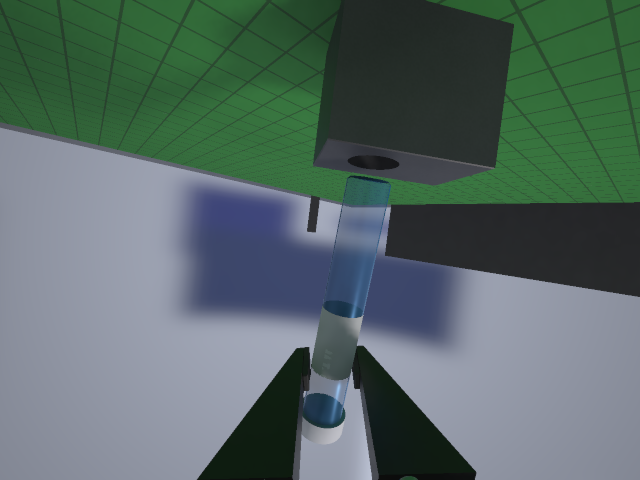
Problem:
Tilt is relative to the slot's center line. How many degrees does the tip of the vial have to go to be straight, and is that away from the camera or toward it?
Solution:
7°, away from the camera

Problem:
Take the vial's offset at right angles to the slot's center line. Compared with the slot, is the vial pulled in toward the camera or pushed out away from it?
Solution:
Pushed out

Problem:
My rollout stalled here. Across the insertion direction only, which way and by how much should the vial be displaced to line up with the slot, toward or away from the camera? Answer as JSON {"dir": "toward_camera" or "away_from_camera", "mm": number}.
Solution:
{"dir": "toward_camera", "mm": 2}

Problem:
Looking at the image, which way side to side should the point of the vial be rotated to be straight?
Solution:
Left

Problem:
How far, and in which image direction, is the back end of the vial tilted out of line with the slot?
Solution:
4° to the left
